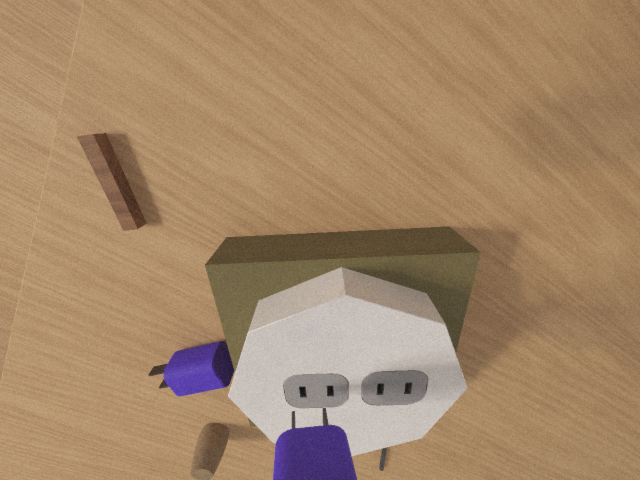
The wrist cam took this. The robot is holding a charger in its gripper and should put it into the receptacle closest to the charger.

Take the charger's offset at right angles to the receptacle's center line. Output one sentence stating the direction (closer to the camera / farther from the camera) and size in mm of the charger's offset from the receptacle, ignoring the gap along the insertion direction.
The charger is 3 mm closer to the camera.
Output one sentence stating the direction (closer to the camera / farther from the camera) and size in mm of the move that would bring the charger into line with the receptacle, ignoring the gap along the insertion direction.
Move it 3 mm farther from the camera.
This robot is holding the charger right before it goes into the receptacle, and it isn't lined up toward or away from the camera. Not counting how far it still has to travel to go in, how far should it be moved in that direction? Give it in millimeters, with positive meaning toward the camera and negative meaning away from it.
-3 mm
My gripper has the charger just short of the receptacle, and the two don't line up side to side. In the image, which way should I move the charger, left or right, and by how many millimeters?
Right, 3 mm
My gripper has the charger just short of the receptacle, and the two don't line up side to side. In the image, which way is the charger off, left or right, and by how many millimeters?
Left, 3 mm
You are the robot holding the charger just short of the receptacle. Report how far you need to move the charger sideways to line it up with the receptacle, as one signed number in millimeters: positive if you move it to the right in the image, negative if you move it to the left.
+3 mm
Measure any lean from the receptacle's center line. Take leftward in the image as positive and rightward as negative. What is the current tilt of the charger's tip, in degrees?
6°
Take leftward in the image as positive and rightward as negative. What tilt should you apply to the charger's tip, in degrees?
-6°
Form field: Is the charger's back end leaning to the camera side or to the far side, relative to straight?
The back end leans 19° to the camera side.
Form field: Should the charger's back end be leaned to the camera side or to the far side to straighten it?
The back end should be leaned 19° to the far side.
